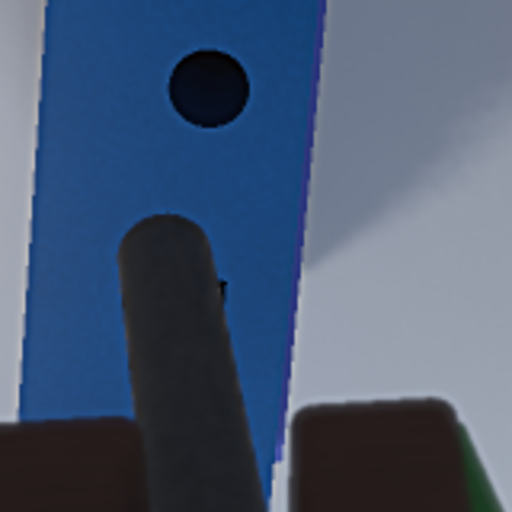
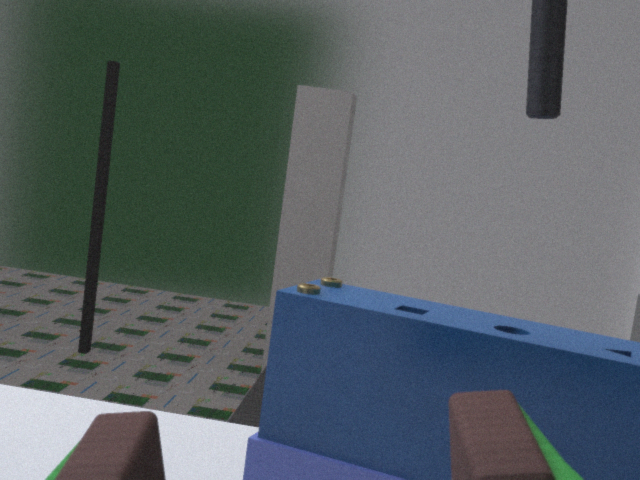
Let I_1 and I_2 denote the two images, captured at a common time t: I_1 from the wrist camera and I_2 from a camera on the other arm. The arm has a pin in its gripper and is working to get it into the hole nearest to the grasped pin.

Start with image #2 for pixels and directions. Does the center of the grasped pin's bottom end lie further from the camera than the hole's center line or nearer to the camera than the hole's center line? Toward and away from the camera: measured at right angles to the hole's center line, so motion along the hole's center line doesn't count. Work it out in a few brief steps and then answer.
Image #2: leading end at [542, 118], hole at [511, 330]
Image #1: leading end at [164, 253], hole at [209, 88]
Let g be the gap along the axis, d the offset away from image #2's camera, and s the offset to the right in image #2
s ≈ -0.7 mm
In image #2 it looks 44.2 mm out along the axis: 0.98 g + 0.18 d = 44.2
In image #1 it looks -0.9 mm across the axis (right is positive): -0.97 d - 0.23 s = -0.9
Solving: g = 44.9 mm, d = 1.1 mm
So: Further
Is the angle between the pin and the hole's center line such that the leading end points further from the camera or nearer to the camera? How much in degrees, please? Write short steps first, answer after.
Leading end at [542, 118]
20 mm back along its center line: [548, 17]
If it were straight, that would be at [558, 19]
The difference has a component of 2.5 px nearer to the camera
At about 0.94 px/mm, that's 2.5 / 0.94 = 2.7 mm
Its back end leans asin(2.7 / 20) = 8° that way, so its leading end points further from the camera
So: 8 degrees further
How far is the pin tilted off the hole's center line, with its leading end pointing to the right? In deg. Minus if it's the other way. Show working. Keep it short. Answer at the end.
Leading end at [542, 118]
20 mm back along its center line: [548, 17]
If it were straight, that would be at [558, 19]
The difference has a component of 10.1 px to the left
At about 5.09 px/mm, that's 10.1 / 5.09 = 2.0 mm
Its back end leans asin(2.0 / 20) = 6° that way, so its leading end points to the right
So: 6
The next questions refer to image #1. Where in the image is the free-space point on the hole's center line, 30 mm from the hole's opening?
[190, 183]
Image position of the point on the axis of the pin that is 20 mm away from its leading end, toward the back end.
[184, 383]
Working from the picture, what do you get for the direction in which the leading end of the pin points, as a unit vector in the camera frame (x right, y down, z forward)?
[-0.11, -0.30, 0.95]
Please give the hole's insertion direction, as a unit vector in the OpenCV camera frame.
[0.03, -0.21, 0.98]
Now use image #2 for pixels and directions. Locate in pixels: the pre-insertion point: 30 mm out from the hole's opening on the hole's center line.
[534, 189]
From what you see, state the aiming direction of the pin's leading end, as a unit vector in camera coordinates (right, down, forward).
[0.00, 0.98, 0.21]
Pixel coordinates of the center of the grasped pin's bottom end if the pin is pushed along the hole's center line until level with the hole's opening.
[508, 328]
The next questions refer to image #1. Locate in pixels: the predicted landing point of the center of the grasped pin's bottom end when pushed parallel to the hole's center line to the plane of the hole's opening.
[198, 96]
